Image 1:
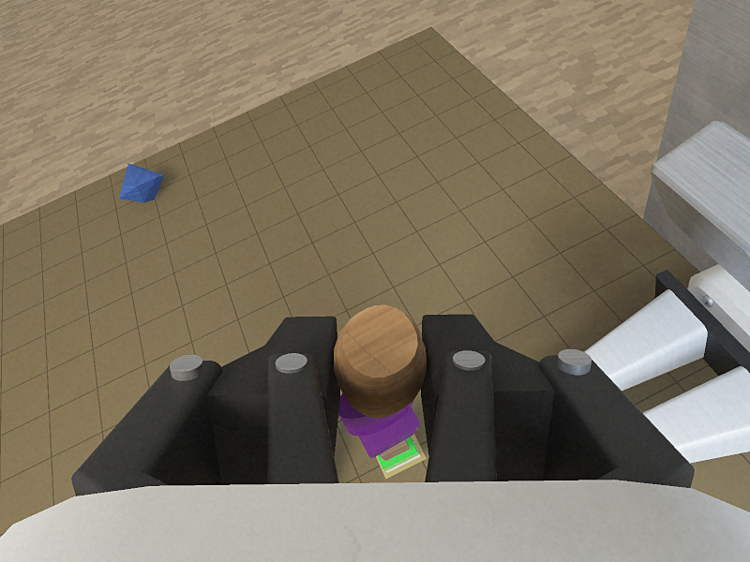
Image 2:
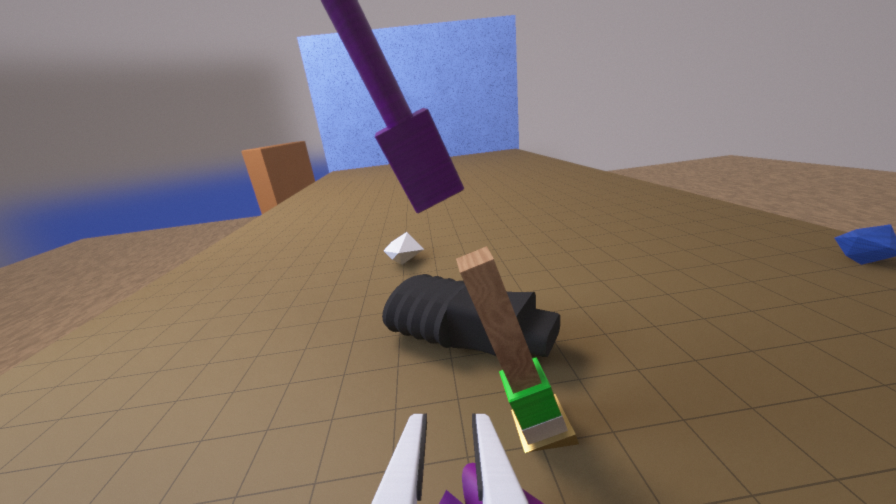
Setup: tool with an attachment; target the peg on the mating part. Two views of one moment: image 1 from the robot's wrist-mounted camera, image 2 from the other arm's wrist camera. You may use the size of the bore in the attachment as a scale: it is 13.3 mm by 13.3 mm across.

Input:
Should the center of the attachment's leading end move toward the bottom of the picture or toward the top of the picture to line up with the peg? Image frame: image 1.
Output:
Up
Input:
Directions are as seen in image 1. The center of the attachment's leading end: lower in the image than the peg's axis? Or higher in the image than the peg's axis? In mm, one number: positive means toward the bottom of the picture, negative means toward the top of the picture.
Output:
1.9
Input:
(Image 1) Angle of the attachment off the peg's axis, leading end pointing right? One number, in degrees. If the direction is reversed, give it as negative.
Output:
-5
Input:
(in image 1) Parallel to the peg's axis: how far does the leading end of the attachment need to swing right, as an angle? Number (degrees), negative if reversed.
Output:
5
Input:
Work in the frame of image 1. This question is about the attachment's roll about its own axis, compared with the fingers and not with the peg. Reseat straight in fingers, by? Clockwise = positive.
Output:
+28°
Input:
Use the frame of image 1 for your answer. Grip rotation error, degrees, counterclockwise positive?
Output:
+28°
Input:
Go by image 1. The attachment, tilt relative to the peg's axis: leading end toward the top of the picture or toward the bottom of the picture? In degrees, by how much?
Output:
Up, 1°
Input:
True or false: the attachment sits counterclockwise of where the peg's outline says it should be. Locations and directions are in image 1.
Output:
True.
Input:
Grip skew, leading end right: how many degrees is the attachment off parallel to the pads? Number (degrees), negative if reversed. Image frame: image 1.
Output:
0
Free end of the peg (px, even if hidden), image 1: [379, 426]
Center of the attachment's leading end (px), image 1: [381, 422]
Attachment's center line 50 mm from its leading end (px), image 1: [380, 399]
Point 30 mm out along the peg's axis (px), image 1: [369, 415]
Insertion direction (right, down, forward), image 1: [0.11, 0.36, 0.93]
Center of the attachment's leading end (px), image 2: [437, 195]
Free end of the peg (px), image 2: [473, 258]
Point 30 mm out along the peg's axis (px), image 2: [441, 180]
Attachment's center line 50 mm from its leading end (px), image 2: [352, 26]
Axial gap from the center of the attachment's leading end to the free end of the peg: 26.5 mm
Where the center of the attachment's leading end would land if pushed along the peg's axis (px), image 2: [466, 264]
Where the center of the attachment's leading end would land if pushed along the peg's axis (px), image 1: [388, 432]
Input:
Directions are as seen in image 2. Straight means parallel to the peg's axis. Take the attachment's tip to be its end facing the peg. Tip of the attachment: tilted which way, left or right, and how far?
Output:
3° to the right
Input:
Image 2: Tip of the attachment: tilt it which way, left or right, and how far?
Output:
3° to the left
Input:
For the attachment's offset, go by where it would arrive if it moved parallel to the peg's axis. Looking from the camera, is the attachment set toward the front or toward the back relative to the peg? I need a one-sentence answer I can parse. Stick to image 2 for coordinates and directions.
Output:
It is set toward the front.
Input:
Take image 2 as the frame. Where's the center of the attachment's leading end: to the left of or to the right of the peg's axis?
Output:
Left
